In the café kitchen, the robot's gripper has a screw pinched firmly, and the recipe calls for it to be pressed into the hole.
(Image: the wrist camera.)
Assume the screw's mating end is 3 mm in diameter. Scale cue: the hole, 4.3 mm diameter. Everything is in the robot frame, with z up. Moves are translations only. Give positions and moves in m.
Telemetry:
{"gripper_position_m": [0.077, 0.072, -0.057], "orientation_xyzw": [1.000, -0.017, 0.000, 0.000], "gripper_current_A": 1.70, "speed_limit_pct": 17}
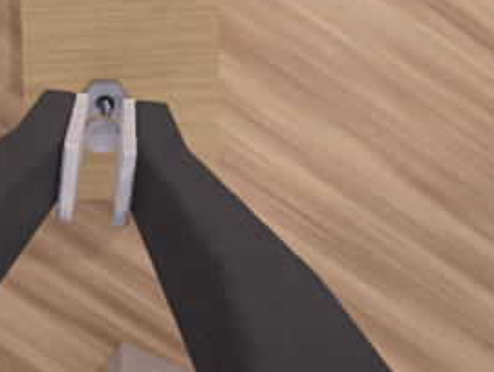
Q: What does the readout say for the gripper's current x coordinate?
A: 0.077
